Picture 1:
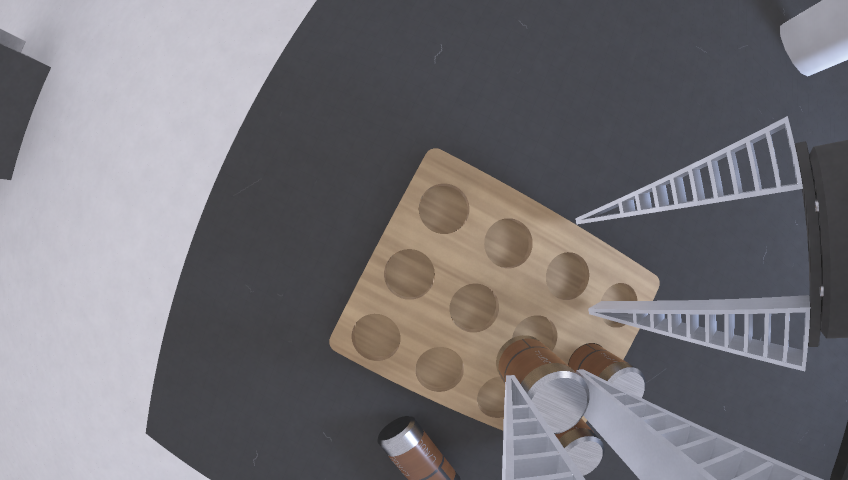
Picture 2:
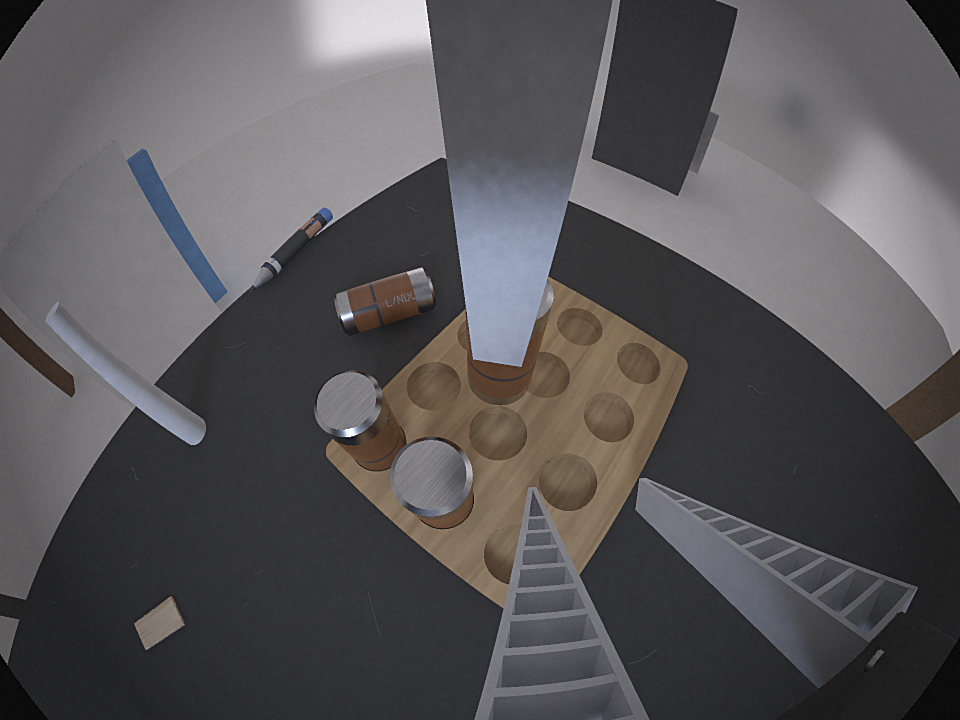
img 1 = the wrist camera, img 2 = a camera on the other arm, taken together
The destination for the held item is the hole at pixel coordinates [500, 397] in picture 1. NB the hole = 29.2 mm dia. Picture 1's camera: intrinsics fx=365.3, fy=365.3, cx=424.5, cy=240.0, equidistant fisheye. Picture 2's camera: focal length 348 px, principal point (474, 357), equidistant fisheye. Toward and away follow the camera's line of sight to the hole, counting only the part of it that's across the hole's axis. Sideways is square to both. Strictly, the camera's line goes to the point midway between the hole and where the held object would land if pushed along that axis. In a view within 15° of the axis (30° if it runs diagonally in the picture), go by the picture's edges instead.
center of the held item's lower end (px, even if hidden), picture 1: (520, 359)
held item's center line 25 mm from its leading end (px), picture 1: (534, 375)
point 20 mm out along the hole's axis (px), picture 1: (506, 411)
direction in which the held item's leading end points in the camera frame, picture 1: [0.00, 0.00, 1.00]
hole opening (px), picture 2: (433, 385)
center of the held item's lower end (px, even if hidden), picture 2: (498, 378)
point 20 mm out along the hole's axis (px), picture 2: (429, 365)
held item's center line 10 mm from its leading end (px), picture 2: (500, 367)
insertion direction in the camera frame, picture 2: [0.00, 0.54, 0.84]
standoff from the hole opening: 26.0 mm
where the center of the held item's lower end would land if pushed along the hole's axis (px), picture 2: (495, 403)
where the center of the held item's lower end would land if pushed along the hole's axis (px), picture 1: (510, 345)
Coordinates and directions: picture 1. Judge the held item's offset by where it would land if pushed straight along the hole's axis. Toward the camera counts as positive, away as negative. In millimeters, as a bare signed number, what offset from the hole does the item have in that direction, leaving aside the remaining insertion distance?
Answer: 26.8
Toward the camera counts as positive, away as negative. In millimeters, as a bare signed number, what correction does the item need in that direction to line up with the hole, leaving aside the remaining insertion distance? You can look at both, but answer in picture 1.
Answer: -26.8
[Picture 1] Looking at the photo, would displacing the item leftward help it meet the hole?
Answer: Yes
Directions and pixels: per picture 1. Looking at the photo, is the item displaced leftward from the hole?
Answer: No
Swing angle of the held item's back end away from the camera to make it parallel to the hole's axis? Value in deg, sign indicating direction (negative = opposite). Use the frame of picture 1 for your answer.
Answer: 0
